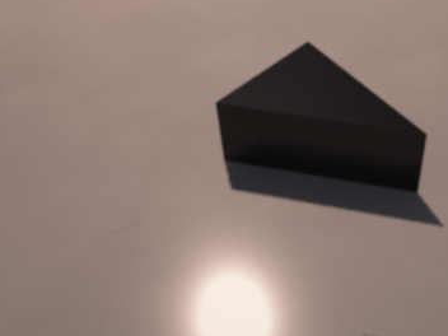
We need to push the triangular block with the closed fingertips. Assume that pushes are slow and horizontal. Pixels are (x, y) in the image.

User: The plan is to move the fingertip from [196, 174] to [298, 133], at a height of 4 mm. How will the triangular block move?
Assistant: It slides, and turns clockwise by about 40° (seen from above).
